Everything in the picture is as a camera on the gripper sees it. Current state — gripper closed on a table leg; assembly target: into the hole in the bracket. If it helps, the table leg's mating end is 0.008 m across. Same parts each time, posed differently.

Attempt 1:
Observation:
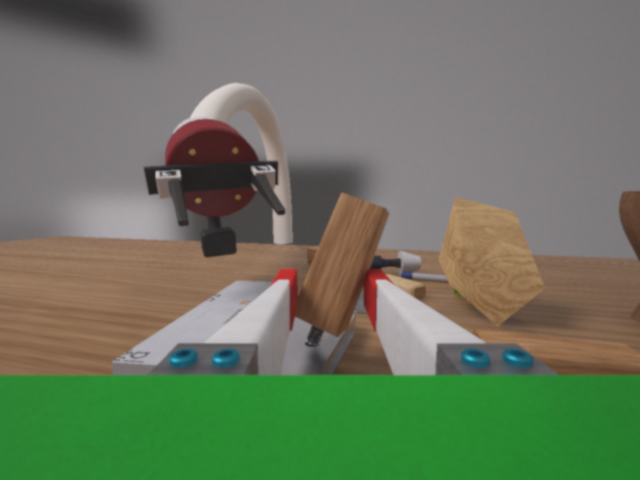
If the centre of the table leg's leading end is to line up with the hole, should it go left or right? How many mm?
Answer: Left, 0.1 mm

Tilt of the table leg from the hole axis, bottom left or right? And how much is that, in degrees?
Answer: Left, 21°

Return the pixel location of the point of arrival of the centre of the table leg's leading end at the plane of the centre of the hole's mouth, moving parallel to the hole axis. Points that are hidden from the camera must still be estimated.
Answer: (312, 347)

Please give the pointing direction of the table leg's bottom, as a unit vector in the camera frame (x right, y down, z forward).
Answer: [-0.36, 0.93, 0.06]

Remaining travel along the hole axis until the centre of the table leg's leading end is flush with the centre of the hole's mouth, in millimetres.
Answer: 3.0 mm

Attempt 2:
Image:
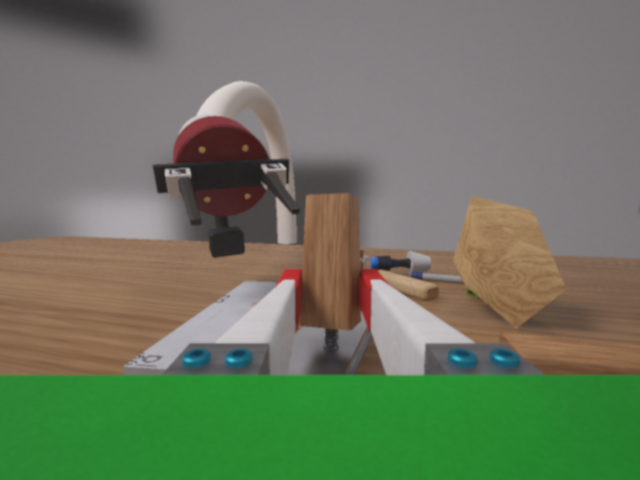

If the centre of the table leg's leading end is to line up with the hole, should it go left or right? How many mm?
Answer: Left, 0.1 mm

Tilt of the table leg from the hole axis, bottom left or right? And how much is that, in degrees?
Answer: Left, 1°

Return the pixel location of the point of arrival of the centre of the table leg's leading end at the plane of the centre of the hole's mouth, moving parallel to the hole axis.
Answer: (331, 348)

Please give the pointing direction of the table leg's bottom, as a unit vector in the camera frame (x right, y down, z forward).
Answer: [-0.02, 1.00, -0.05]

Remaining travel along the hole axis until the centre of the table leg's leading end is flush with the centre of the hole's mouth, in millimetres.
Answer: 0.8 mm

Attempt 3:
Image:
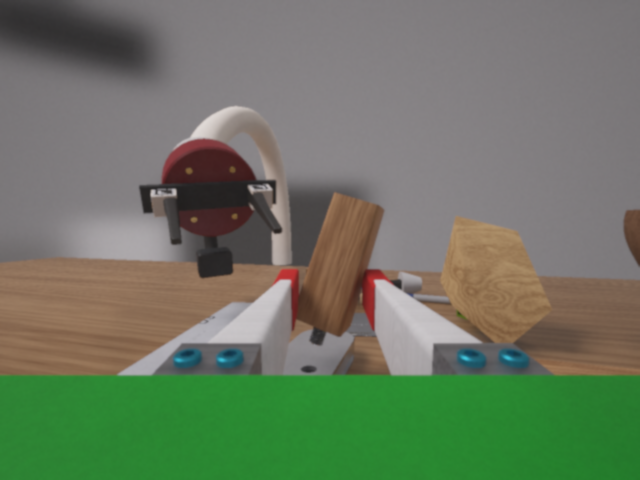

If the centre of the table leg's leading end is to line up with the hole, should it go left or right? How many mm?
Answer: Left, 3.6 mm

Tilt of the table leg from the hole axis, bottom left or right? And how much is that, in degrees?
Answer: Left, 17°

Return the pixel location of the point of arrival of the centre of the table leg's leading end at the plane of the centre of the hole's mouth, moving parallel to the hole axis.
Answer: (315, 363)

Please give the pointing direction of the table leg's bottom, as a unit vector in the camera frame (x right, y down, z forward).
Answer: [-0.30, 0.95, 0.08]

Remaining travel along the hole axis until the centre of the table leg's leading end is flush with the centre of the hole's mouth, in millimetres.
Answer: 11.3 mm

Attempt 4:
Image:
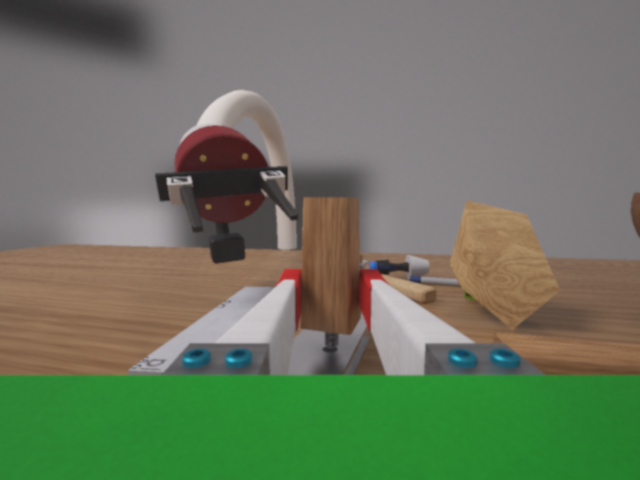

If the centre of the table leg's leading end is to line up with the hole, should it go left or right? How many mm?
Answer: Left, 1.0 mm

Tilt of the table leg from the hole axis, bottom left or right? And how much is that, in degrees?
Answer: Left, 1°

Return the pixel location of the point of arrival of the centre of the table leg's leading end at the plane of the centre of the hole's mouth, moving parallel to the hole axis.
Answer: (331, 350)

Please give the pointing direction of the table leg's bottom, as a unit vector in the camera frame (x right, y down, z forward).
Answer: [0.00, 0.99, 0.12]

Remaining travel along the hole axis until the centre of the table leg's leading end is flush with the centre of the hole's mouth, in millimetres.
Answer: 3.1 mm

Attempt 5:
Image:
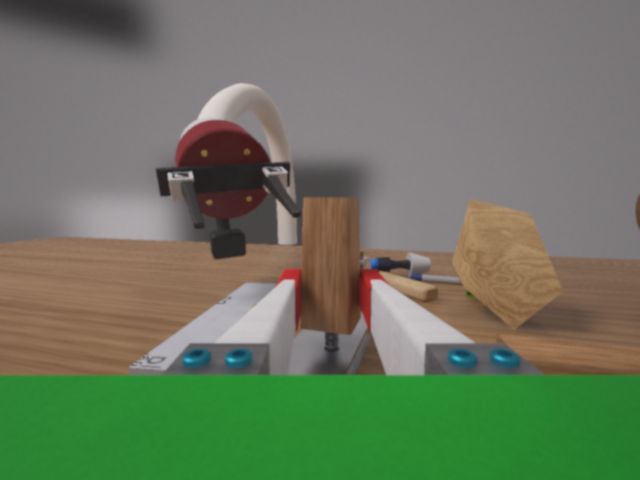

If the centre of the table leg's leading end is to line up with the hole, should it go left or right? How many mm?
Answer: 0.0 mm

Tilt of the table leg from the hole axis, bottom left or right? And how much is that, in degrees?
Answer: 0°

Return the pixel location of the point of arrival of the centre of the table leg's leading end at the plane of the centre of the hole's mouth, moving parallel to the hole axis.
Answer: (331, 348)

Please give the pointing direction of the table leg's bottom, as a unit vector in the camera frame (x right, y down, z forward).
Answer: [0.00, 0.99, 0.12]

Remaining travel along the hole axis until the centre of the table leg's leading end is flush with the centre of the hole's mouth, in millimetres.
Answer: 2.2 mm

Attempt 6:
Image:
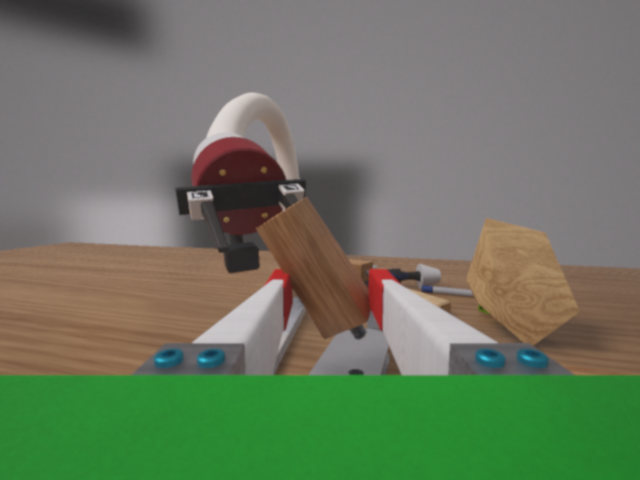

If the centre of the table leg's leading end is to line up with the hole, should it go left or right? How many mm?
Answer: Left, 2.6 mm

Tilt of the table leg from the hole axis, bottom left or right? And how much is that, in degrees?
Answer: Right, 31°

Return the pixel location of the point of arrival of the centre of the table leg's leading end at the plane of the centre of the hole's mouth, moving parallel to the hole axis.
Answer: (360, 372)

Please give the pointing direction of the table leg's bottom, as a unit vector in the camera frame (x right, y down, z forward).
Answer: [0.53, 0.84, 0.14]

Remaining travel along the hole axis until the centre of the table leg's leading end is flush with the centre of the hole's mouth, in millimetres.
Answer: 21.7 mm

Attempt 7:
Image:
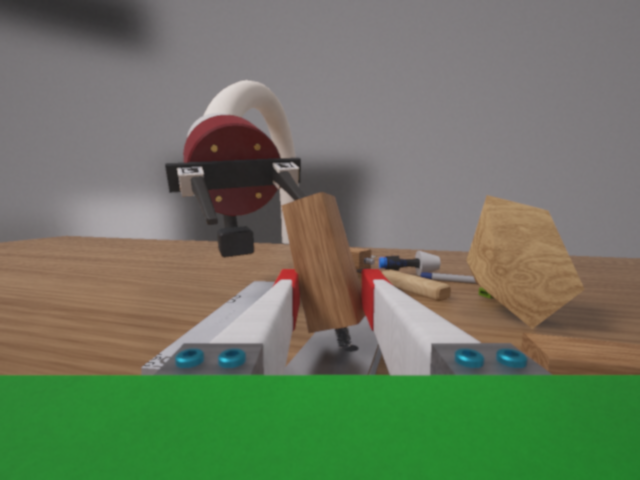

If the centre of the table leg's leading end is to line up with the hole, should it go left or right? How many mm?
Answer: Right, 2.7 mm

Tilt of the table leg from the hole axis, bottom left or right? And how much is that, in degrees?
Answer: Right, 15°

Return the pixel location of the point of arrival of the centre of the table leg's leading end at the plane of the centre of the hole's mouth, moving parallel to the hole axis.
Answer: (345, 347)

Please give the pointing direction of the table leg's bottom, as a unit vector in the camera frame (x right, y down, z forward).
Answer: [0.25, 0.97, -0.06]

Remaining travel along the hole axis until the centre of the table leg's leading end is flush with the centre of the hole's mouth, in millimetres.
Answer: 1.3 mm

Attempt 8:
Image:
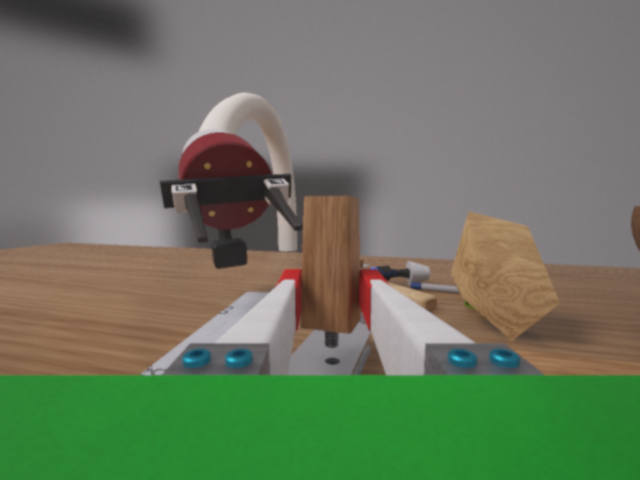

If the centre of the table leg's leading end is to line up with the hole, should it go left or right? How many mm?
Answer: Right, 0.6 mm

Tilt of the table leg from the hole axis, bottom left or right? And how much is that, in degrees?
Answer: 0°

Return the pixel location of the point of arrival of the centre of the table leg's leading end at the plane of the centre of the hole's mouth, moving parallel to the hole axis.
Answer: (331, 364)

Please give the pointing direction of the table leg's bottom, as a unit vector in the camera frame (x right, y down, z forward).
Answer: [-0.01, 1.00, 0.07]

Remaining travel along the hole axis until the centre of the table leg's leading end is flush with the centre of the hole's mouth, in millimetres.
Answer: 10.9 mm
